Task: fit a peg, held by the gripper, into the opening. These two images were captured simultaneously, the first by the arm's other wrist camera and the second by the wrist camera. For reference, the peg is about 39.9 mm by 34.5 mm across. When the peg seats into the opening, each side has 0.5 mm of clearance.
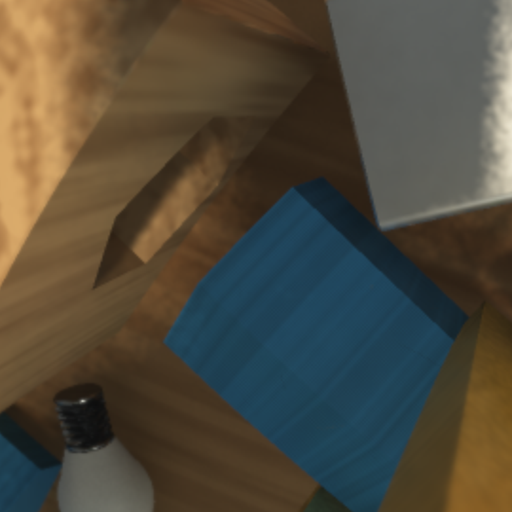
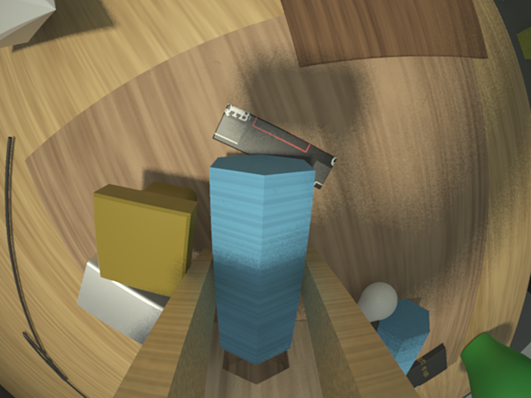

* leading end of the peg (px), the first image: (243, 255)
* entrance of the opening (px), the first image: (174, 199)
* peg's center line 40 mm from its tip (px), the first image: (413, 413)
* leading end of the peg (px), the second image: (255, 334)
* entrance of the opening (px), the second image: (255, 354)
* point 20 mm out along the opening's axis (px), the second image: (255, 331)
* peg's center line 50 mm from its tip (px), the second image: (258, 255)
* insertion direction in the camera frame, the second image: [0.00, 0.95, 0.32]
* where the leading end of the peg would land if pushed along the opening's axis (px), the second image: (255, 351)
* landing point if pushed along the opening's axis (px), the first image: (179, 197)
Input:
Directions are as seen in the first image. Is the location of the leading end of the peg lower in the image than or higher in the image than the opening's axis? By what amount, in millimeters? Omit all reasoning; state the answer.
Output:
higher, 1 mm
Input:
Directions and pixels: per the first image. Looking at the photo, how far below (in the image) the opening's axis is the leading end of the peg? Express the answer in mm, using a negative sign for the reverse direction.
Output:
-1
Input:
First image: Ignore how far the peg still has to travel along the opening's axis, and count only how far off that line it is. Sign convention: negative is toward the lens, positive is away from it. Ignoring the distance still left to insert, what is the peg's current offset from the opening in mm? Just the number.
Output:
2
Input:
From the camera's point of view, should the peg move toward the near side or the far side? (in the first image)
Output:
Toward the near side.
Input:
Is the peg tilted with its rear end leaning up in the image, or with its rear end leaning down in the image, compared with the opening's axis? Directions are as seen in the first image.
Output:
down
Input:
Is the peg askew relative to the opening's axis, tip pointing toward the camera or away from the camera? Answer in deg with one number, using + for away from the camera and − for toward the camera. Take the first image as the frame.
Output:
0
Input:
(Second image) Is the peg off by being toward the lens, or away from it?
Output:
Away from the lens, 2 mm.
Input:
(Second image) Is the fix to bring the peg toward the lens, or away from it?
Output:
Toward the lens, 2 mm.
